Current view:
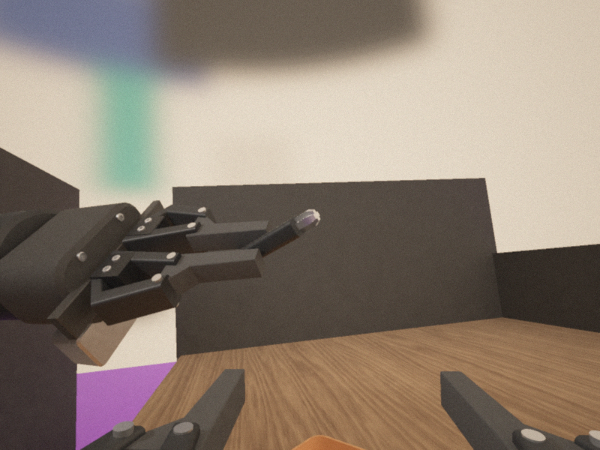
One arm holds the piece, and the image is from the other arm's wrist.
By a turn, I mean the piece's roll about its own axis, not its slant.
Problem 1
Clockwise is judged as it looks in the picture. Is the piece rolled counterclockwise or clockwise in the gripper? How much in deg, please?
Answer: 24° clockwise
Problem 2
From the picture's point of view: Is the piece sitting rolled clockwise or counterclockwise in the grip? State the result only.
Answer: clockwise
